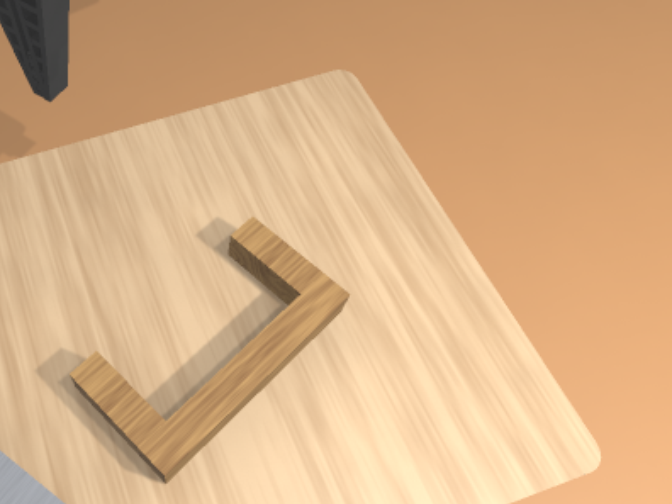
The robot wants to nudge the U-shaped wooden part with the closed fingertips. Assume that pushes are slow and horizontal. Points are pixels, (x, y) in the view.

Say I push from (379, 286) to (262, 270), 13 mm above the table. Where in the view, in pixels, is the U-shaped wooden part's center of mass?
(226, 354)

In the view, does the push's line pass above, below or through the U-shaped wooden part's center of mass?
Above it

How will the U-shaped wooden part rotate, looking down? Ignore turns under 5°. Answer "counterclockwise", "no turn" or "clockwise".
counterclockwise
